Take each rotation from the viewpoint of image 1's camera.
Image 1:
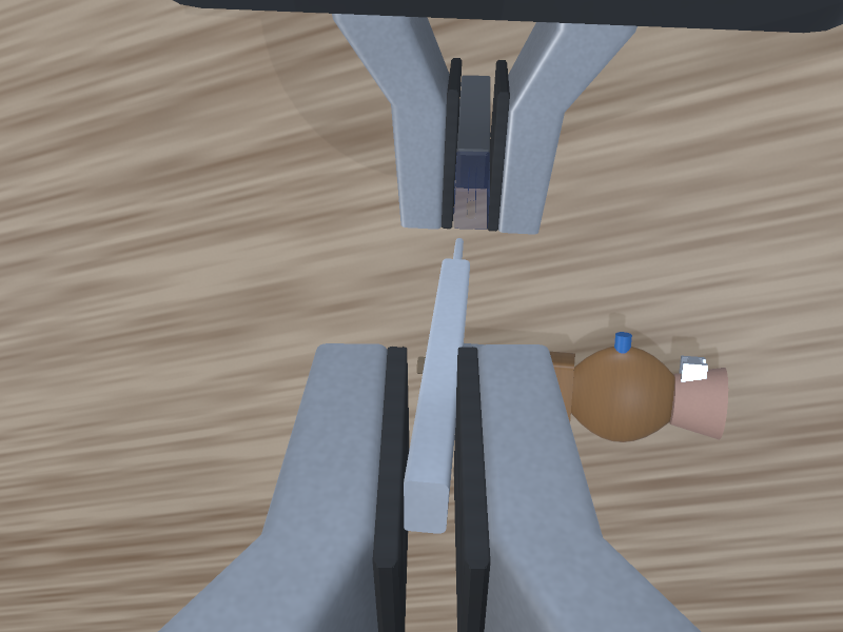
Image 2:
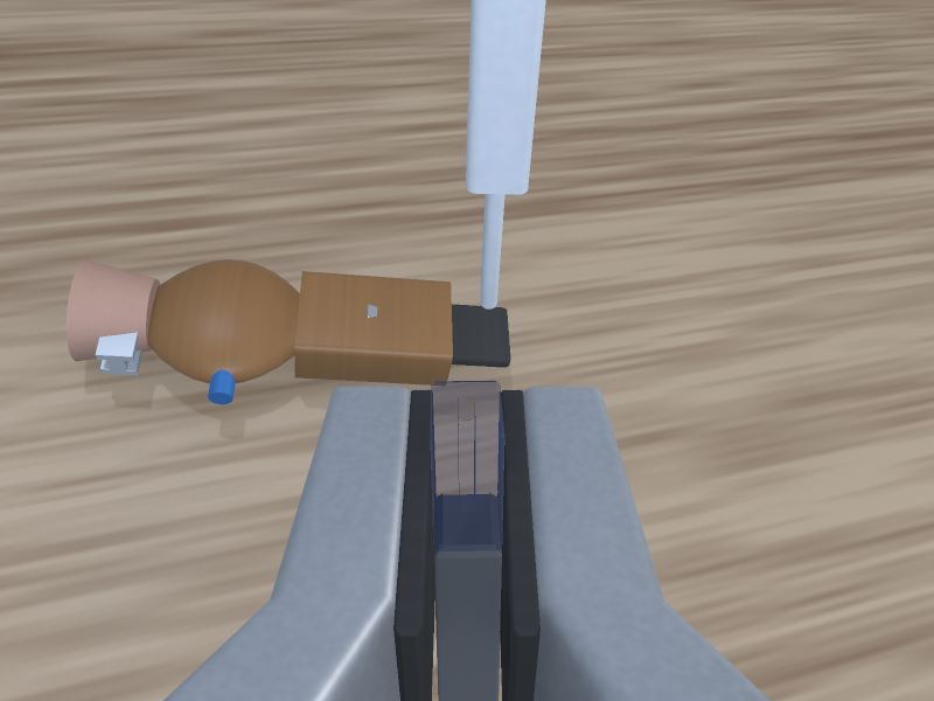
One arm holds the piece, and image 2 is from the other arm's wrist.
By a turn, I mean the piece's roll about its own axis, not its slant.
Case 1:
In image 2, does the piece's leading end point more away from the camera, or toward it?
away
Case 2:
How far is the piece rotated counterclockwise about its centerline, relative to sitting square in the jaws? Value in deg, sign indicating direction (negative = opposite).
-2
